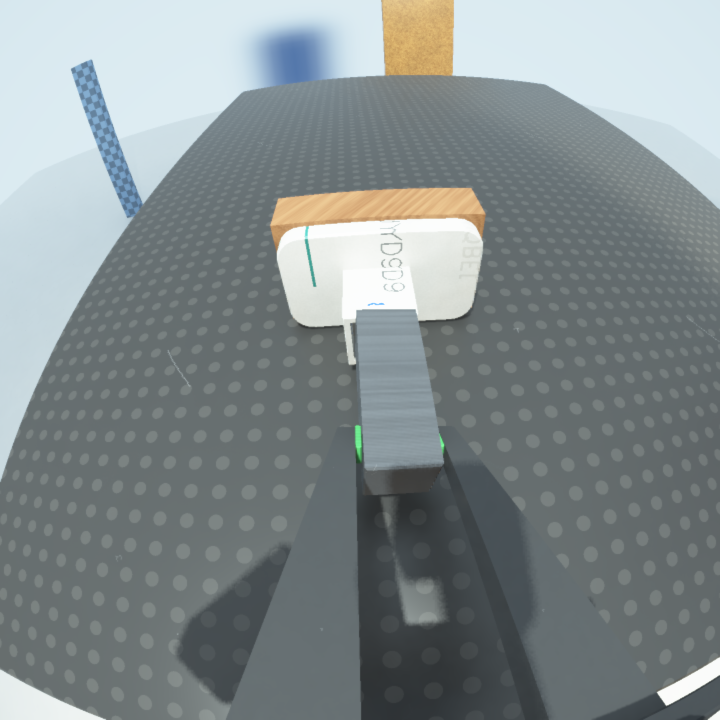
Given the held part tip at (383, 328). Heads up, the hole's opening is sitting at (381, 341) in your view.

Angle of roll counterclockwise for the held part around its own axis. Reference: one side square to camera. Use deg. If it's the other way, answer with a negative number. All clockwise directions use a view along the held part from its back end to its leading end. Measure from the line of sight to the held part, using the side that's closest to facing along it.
-8
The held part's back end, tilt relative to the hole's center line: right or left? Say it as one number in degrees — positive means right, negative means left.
1
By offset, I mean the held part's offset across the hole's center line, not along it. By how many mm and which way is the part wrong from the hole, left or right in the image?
1.7 mm right
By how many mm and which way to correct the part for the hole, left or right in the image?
1.7 mm left
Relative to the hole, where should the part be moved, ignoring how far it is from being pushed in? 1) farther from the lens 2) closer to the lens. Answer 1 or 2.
1
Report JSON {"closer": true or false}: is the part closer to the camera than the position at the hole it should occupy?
{"closer": true}
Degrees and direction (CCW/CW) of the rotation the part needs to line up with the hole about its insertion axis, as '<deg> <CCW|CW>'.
5 CCW
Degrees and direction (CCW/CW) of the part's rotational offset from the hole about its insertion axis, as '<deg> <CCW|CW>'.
5 CW
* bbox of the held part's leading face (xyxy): [356, 308, 413, 346]
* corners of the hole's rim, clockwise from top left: (349, 322), (411, 319), (409, 357), (354, 361)
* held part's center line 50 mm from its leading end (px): (395, 430)
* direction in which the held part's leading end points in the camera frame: [-0.04, -0.78, 0.63]
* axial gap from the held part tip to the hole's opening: 1.3 mm
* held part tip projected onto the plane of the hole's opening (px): (383, 326)
